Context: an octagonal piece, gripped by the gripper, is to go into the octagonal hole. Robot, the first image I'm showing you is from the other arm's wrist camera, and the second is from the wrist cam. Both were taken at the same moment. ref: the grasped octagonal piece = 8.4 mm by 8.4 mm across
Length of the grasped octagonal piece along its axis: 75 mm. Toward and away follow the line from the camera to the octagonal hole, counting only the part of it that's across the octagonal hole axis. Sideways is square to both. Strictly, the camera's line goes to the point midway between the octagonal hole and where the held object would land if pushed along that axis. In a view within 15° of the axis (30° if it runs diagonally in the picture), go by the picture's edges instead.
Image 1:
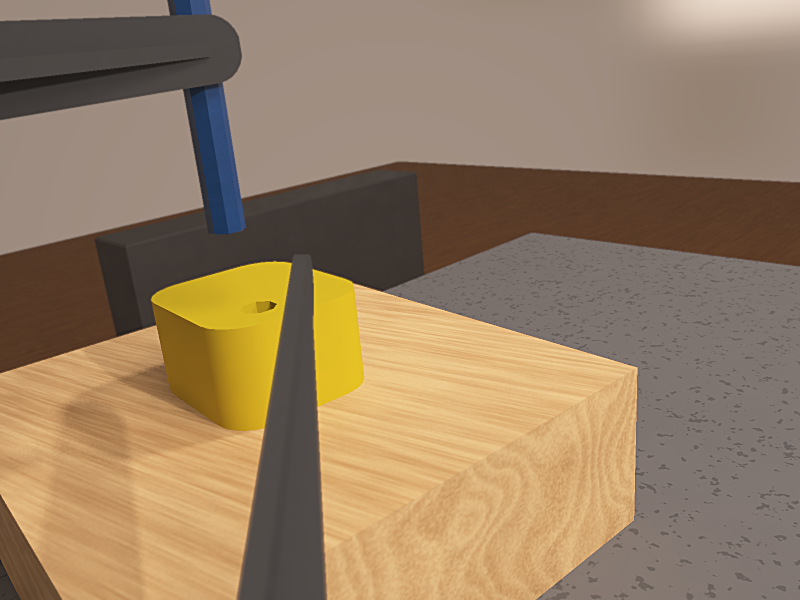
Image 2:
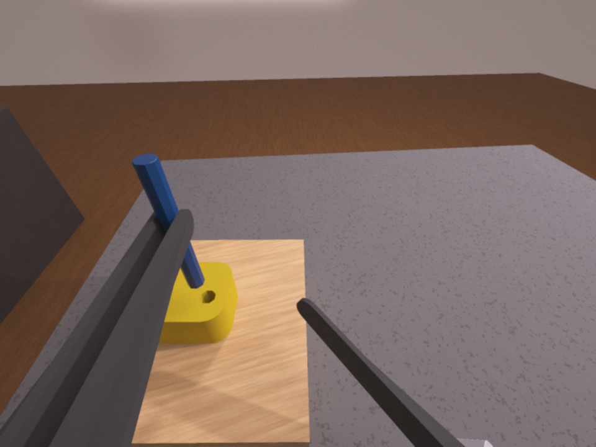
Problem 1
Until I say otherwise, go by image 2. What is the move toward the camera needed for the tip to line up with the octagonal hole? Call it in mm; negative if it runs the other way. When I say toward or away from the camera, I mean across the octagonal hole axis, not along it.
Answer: -4.1
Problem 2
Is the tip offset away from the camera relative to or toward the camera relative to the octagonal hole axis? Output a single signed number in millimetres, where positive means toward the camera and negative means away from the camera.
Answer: 4.1
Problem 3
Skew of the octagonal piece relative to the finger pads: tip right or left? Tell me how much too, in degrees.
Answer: 0°
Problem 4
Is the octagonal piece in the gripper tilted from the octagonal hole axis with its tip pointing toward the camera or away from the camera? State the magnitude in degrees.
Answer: 0°
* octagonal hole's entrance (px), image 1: (258, 307)
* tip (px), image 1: (227, 230)
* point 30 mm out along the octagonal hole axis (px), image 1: (239, 192)
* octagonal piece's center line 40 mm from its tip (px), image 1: (198, 60)
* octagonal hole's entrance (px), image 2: (207, 296)
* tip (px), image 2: (196, 282)
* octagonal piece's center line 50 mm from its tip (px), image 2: (166, 211)
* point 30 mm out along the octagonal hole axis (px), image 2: (195, 265)
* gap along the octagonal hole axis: 21.5 mm
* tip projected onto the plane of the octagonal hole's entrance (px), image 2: (205, 303)
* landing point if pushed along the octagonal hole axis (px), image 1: (241, 312)
